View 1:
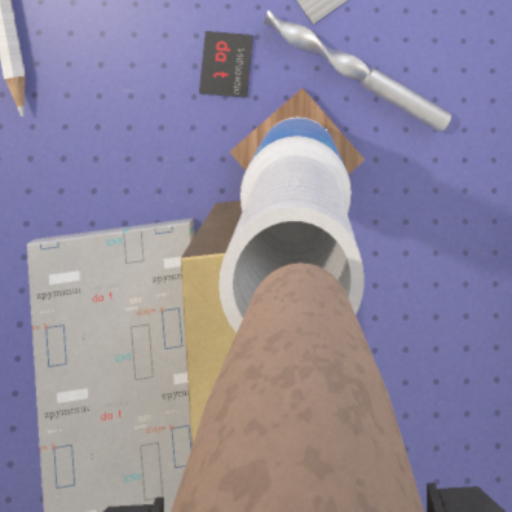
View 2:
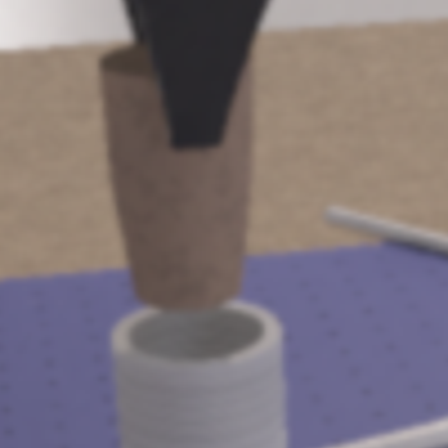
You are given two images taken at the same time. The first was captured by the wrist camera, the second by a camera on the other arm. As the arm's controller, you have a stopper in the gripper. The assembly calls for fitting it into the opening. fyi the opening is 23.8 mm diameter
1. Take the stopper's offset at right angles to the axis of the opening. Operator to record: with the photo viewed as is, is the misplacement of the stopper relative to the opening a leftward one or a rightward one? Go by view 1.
Rightward
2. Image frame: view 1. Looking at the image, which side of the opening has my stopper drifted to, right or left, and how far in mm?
Right, 1.6 mm
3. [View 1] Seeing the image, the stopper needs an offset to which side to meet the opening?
The left
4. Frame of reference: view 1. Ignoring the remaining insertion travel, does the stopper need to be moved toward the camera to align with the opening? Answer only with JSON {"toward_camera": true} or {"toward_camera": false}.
{"toward_camera": true}
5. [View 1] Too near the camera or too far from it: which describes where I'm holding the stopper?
Too far from it.
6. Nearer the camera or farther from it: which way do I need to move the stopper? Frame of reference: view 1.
Nearer the camera.
